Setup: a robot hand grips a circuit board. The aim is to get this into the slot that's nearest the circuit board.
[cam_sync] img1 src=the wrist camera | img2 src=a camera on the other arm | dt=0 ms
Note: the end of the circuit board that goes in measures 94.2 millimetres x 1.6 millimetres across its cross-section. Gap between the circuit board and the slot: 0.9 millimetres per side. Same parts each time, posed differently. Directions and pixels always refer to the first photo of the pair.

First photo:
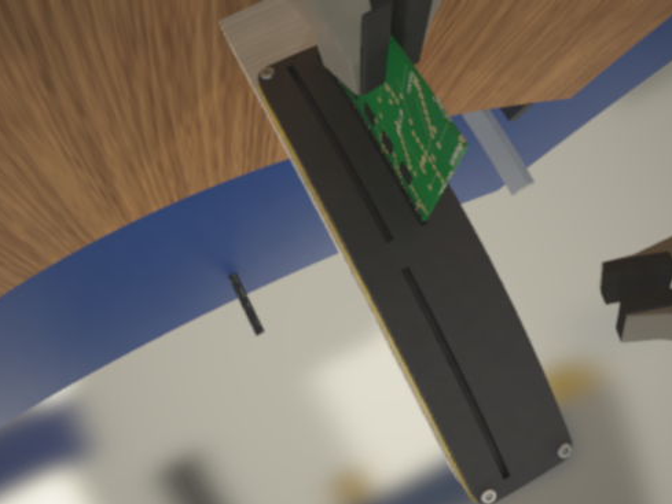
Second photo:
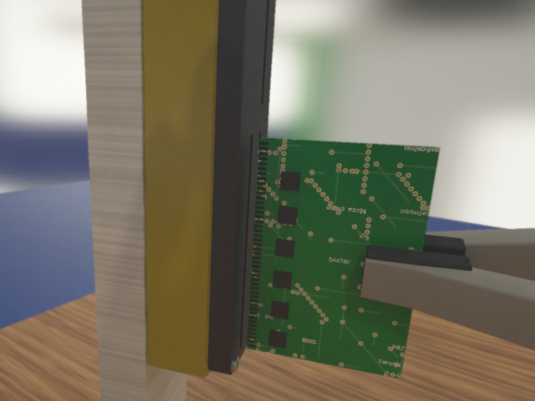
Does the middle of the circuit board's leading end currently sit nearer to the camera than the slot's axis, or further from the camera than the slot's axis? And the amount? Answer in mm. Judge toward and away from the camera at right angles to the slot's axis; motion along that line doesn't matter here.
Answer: Nearer, 0.1 mm

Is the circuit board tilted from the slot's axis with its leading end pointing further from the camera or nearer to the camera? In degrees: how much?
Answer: 0 degrees

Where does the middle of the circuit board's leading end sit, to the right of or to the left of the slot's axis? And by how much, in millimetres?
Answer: Right, 0.1 mm

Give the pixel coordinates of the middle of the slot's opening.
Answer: (368, 128)

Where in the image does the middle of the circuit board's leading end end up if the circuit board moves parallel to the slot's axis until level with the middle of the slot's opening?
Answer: (368, 128)

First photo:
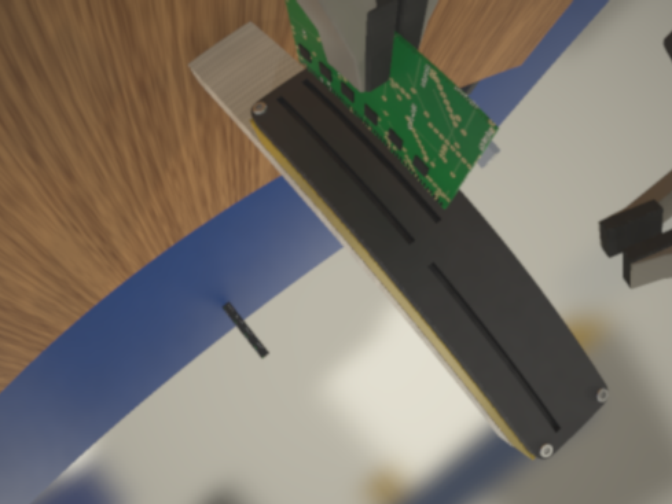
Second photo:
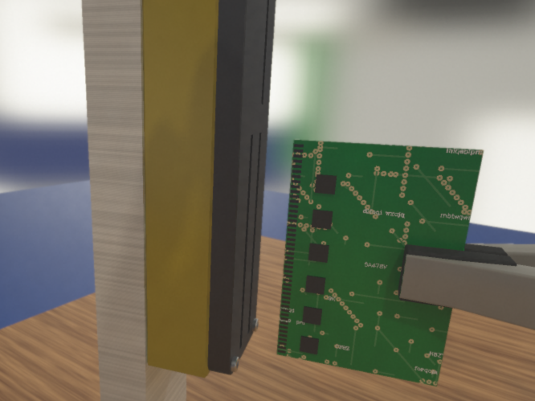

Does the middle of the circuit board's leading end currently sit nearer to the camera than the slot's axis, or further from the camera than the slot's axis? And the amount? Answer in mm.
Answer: 0.0 mm

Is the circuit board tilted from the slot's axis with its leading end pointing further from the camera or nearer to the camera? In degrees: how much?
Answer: 0 degrees

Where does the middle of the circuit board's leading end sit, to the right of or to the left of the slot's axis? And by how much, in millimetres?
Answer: 0.0 mm

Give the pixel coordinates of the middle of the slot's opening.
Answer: (367, 143)

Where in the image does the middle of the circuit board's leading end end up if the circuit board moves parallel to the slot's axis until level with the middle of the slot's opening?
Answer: (367, 143)

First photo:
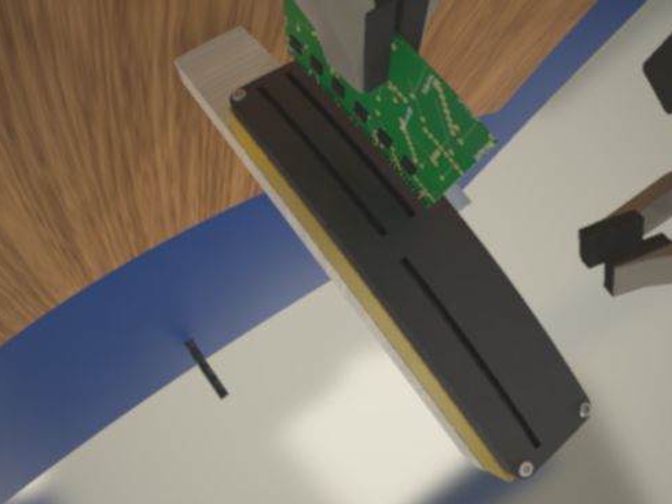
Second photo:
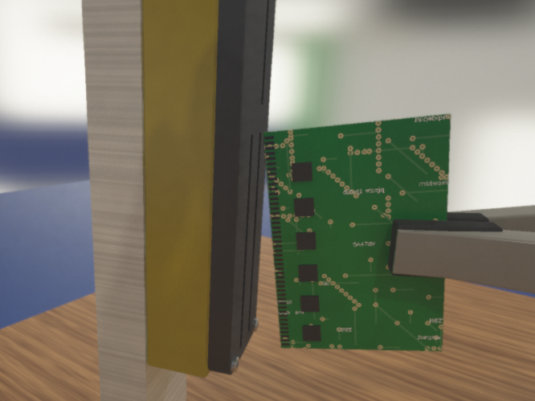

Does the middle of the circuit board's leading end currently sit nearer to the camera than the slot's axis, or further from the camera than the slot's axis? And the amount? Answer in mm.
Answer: Nearer, 0.6 mm

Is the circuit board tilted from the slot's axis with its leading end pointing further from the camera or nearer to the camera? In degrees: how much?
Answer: Further, 10 degrees

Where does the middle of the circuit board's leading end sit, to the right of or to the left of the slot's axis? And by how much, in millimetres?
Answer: Right, 3.7 mm

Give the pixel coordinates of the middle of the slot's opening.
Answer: (344, 135)

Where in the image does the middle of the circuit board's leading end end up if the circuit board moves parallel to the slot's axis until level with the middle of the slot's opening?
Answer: (353, 137)
